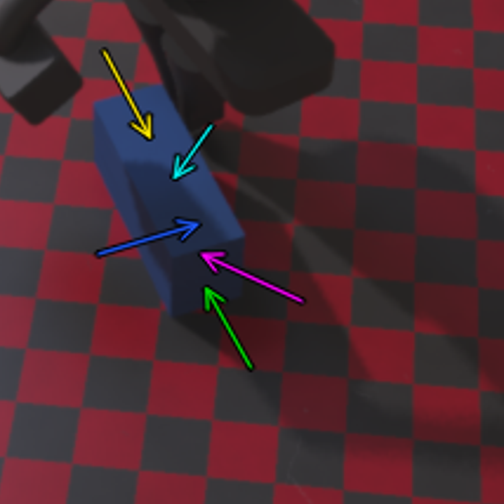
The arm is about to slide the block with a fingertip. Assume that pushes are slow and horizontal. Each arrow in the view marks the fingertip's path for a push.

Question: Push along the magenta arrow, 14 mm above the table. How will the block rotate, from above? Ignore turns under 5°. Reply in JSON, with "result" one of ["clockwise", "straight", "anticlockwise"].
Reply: {"result": "clockwise"}

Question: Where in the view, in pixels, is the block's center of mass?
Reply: (165, 197)

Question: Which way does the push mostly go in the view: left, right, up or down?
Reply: left
